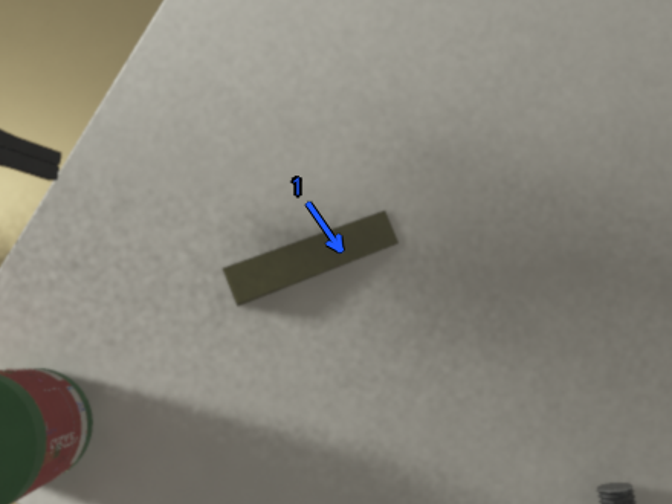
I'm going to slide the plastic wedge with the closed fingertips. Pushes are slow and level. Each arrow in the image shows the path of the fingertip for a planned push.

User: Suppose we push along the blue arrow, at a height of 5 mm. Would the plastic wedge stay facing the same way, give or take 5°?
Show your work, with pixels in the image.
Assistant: The push goes from [308, 204] to [340, 249].
In the image, it goes mostly down.
The center of mass is at [290, 265].
The push's line passes right of the center of mass.
Pushing down, right of the center of mass, turns it clockwise.
Answer: No.
